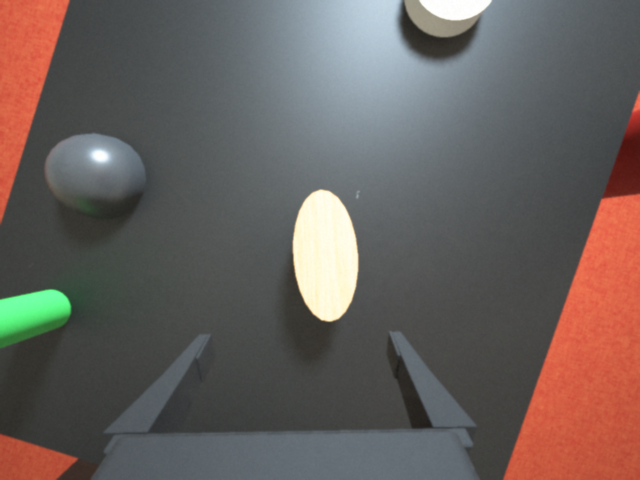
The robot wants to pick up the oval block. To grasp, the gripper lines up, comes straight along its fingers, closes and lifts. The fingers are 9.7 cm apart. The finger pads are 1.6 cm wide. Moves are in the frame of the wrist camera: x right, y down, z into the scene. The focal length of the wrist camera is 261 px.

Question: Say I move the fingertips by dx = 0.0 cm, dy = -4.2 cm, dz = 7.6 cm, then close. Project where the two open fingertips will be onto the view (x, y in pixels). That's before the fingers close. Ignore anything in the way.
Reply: (249, 259) and (364, 257)

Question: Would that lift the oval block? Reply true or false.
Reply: true
